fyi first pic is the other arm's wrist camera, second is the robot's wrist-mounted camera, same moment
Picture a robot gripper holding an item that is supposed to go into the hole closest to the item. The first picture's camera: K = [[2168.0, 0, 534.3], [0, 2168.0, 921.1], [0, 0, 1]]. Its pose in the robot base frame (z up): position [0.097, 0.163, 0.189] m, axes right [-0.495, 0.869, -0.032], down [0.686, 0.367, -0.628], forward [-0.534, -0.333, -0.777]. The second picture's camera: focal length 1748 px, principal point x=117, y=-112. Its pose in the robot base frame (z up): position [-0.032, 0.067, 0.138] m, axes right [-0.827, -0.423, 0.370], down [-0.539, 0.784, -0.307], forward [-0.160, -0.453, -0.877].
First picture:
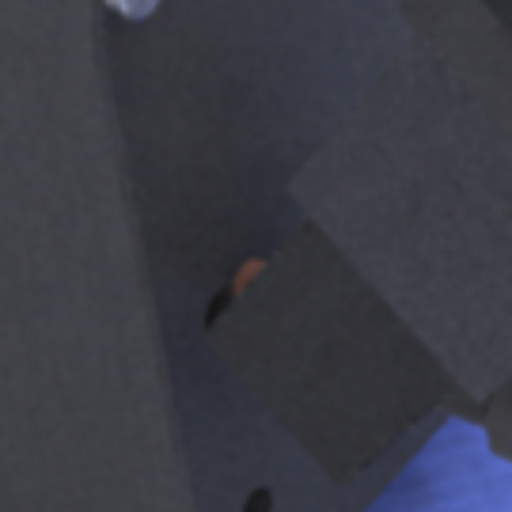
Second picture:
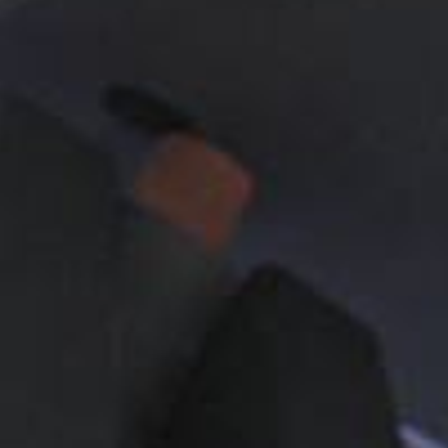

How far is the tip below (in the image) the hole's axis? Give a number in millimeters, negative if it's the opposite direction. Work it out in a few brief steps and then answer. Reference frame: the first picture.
Tip at x=247, y=284, hole at x=222, y=316
Gap along the axis ≈ 1.4 mm
Pushed straight in, it lands at x=237, y=281
Its miss has a component of 38.2 px toward the top of the picture
Scale that way ≈ 9.54 px/mm
Offset = 38.2 / 9.54 = 4.0 mm
=> -4.0
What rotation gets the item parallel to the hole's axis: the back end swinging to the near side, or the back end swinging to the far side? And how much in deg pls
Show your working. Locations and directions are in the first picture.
If it were straight, the item would be seen about 58° from end-on
It's seen about 58° from end-on
Its back end leans 58 - 58 = 0°
=> 0°
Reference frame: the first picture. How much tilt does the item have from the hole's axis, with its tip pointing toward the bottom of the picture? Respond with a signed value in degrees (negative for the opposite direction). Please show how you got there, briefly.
Tip at x=247, y=284
30 mm back along its center line: x=482, y=382
If it were straight, that would be at x=488, y=363
The difference has a component of 20.2 px toward the bottom of the picture
At about 9.98 px/mm, that's 20.2 / 9.98 = 2.0 mm
Its back end leans asin(2.0 / 30) = 4° that way, so its tip points toward the top of the picture
=> -4
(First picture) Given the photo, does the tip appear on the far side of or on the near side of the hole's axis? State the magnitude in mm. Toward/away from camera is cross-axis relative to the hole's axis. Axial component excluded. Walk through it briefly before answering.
The first picture: tip at x=247, y=284, hole at x=222, y=316
The second picture: tip at x=206, y=162, hole at x=150, y=117
Let g be the gap along the axis, d the offset away from the first picture's camera, and s the offset downward in the first picture
s ≈ -4.0 mm
In the first picture it looks 1.6 mm out along the axis: 0.85 g + 0.53 d + 0.01 s = 1.6
In the second picture it looks 3.8 mm across the axis (right is positive): 0.55 d - 0.84 s = 3.8
Solving: g = 1.4 mm, d = 0.8 mm
=> 0.8 mm to the far side
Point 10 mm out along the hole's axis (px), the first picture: x=300, y=342
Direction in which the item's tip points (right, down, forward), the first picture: [-0.85, -0.43, 0.32]
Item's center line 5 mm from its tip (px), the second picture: x=163, y=241
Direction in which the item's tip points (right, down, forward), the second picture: [0.48, -0.77, 0.41]
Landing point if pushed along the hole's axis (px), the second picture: x=217, y=140
